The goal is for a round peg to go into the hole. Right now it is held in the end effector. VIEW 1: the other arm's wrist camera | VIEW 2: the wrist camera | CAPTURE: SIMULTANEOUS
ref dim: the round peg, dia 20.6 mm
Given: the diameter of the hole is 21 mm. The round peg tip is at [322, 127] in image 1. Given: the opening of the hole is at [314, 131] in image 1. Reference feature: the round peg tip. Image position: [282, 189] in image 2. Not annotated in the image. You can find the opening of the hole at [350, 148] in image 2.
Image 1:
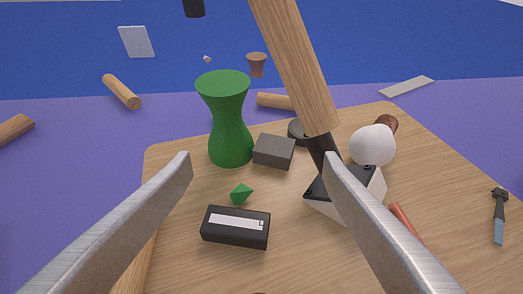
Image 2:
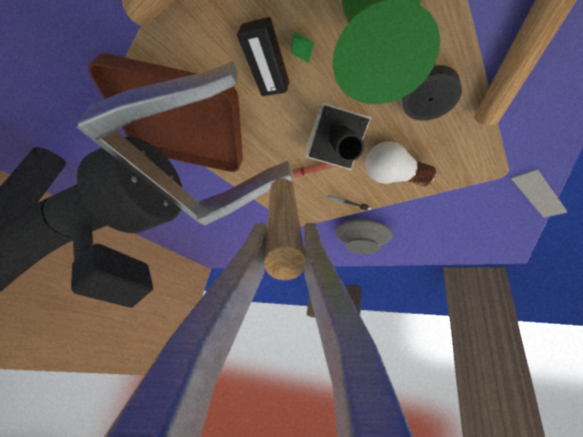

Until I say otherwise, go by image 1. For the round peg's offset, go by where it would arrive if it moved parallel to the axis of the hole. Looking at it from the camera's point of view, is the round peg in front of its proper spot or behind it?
front
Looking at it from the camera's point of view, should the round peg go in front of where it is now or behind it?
behind
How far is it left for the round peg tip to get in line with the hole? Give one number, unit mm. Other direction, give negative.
6
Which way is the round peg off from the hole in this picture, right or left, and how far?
Right, 6 mm
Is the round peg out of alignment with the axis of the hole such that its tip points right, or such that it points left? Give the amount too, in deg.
1 degree left
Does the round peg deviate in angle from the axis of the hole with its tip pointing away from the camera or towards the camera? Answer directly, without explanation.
towards
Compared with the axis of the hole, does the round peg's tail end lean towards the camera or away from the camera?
away
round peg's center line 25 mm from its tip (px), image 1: [306, 87]
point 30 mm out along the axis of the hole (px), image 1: [300, 101]
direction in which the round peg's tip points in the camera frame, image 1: [0.44, 0.86, 0.28]
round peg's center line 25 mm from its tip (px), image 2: [282, 201]
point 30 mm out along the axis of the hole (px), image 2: [357, 156]
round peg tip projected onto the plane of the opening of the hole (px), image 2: [283, 180]
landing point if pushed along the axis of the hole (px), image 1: [338, 163]
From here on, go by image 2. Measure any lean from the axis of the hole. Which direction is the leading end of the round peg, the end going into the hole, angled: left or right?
left
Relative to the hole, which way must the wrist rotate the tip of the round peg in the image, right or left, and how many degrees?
Right, 3 degrees
